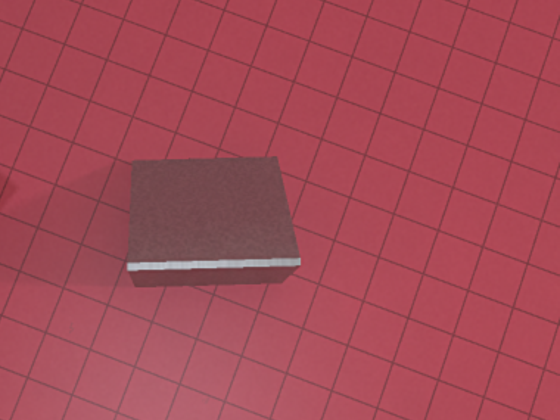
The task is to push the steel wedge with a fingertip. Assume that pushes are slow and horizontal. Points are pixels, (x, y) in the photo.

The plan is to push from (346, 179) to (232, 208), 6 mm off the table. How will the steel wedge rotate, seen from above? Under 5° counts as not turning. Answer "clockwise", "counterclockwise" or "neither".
counterclockwise

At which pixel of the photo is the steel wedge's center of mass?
(208, 232)
